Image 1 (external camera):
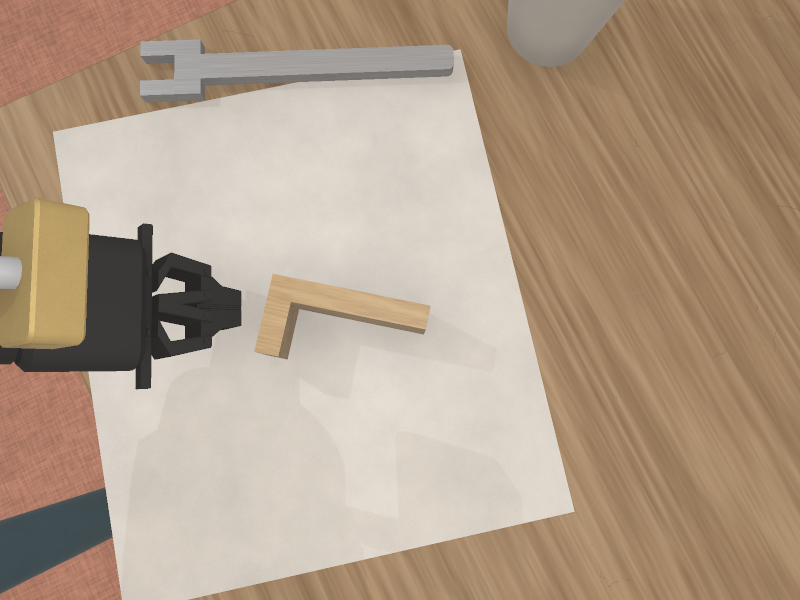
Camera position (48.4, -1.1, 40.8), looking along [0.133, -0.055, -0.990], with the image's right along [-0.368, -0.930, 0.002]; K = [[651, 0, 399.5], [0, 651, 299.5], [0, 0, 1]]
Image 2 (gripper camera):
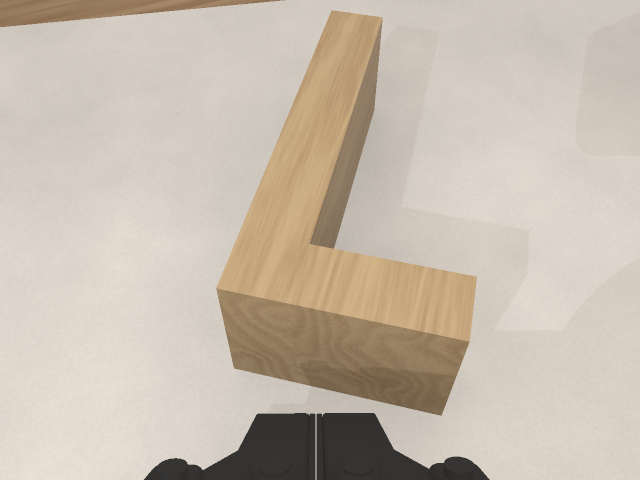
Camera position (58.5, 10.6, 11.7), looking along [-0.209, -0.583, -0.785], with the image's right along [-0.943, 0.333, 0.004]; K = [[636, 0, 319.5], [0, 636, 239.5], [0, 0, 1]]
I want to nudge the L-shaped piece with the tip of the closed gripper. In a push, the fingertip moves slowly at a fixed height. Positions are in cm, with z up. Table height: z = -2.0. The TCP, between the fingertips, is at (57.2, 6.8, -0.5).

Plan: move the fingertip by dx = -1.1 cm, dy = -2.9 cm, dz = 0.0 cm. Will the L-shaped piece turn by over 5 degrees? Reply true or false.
false

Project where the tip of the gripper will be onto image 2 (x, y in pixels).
(319, 327)
